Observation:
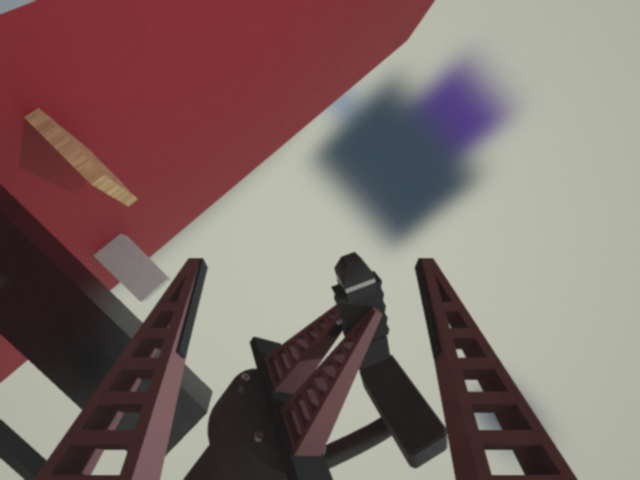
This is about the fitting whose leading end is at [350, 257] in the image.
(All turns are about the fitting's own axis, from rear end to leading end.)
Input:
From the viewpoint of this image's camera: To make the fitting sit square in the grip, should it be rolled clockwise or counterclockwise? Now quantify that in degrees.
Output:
counterclockwise, 5°
